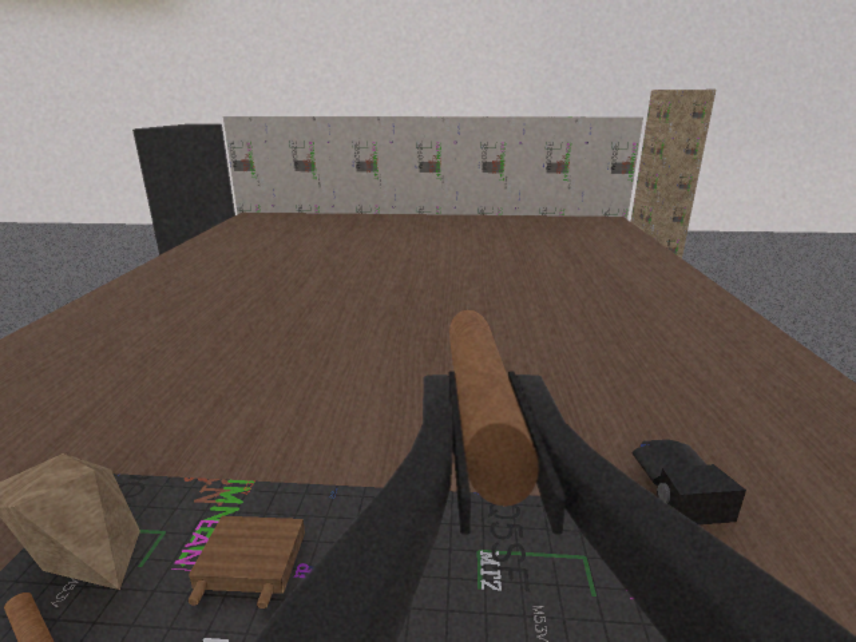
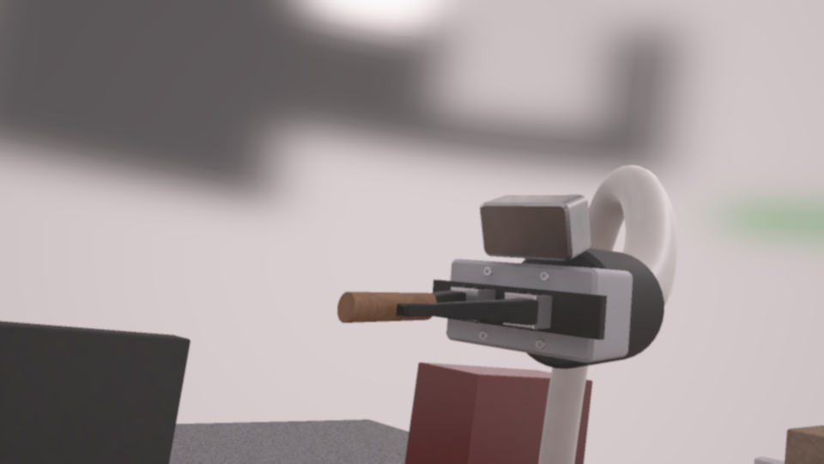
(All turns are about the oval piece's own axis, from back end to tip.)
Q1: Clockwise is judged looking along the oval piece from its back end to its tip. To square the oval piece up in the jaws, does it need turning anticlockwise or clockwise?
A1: Clockwise

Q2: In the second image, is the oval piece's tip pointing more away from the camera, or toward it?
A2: Toward

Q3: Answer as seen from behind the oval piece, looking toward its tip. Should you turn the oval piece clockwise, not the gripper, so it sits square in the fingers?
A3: Yes

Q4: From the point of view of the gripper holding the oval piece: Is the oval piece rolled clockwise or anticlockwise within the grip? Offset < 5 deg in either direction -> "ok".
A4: Anticlockwise

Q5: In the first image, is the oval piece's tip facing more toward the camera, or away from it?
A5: Away
